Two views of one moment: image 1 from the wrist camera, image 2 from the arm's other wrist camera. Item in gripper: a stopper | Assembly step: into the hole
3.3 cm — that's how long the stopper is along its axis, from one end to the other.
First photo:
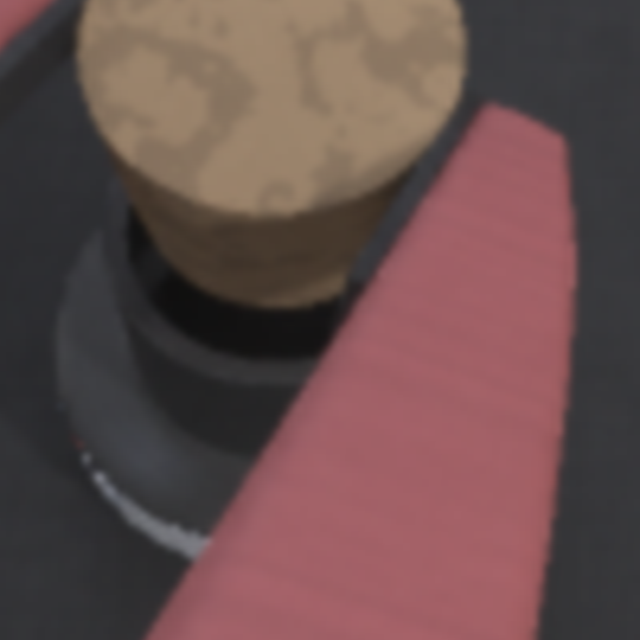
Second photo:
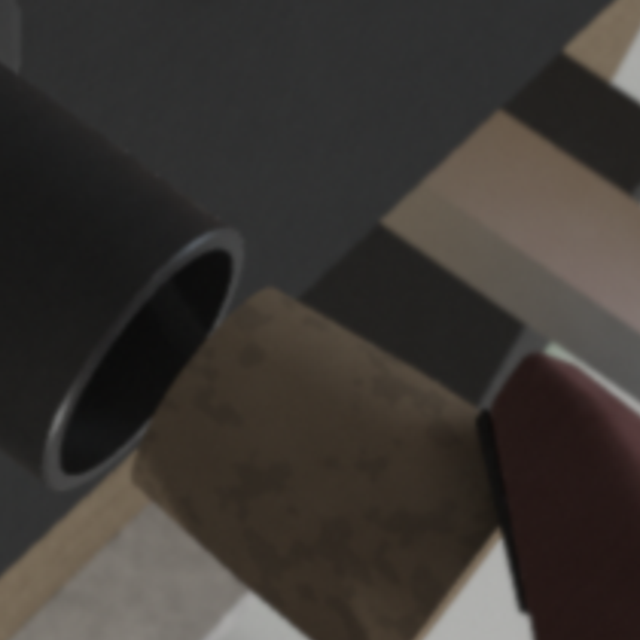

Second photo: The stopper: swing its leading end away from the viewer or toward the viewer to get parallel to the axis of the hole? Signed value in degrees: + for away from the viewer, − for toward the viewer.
+1

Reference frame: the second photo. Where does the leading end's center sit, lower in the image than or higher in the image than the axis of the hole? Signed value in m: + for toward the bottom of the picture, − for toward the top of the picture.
-0.0016

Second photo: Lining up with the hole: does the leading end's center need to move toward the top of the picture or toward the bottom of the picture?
down

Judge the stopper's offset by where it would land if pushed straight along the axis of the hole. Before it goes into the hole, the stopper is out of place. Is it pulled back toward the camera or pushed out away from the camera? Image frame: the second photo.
Pushed out
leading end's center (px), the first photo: x=284, y=184
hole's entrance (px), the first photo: x=285, y=223
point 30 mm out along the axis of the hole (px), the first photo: x=278, y=111
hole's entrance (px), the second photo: x=148, y=365
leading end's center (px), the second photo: x=206, y=389
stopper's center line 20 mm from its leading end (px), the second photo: x=362, y=504
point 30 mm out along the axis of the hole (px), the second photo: x=382, y=539
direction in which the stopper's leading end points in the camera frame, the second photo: [-0.78, -0.60, 0.17]
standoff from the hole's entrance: 0.0062 m
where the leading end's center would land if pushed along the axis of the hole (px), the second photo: x=159, y=354
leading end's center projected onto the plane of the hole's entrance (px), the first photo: x=285, y=205

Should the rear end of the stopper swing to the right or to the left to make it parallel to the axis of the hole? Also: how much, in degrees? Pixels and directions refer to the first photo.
0 degrees
